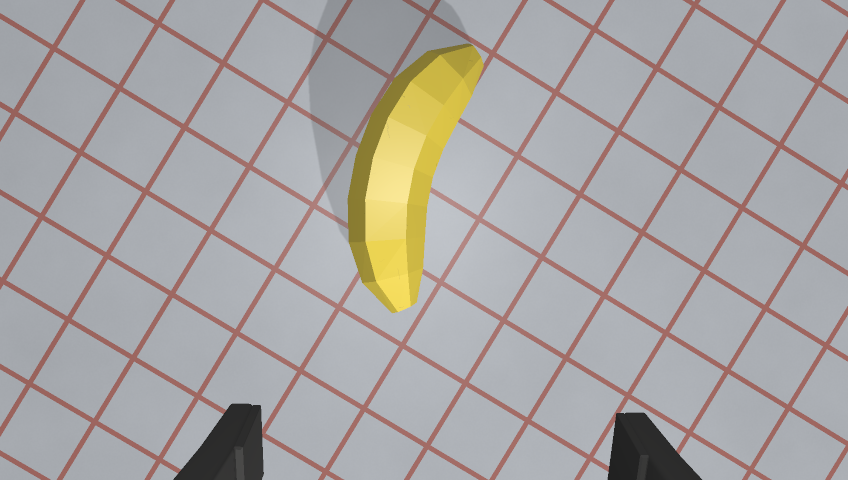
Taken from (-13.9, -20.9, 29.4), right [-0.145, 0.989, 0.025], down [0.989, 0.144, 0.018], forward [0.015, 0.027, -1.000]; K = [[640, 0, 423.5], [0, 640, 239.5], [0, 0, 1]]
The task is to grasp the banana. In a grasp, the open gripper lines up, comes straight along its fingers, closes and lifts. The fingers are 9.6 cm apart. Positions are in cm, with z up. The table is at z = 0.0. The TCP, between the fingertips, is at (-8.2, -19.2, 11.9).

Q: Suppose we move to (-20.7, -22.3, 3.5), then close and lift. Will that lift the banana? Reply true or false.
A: false
